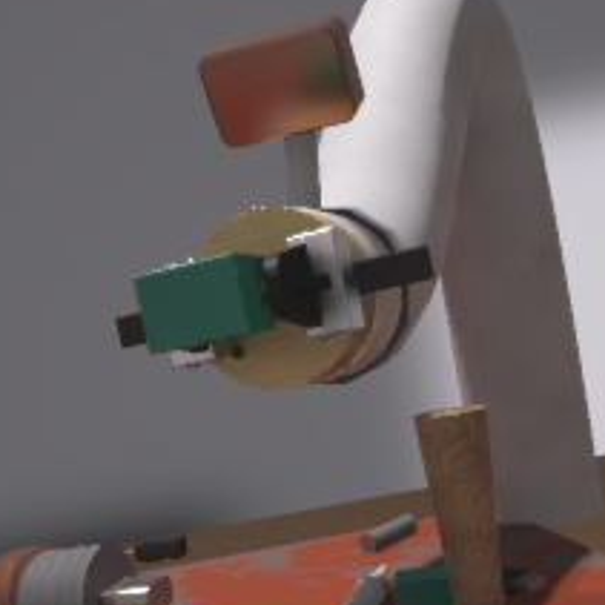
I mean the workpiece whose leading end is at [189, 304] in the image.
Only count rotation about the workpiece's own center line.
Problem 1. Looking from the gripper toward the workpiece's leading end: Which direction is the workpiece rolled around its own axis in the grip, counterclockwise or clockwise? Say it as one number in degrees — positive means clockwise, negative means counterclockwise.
0
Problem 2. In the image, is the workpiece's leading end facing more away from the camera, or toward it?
toward
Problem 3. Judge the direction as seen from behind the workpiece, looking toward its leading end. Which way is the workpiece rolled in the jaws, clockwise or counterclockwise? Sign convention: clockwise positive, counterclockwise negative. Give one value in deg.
0
